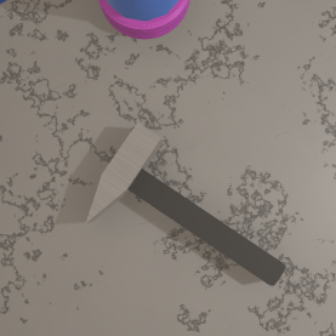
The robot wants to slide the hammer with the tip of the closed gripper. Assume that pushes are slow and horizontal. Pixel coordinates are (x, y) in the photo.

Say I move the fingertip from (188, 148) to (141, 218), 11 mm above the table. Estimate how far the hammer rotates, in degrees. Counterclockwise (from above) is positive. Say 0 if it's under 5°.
-53
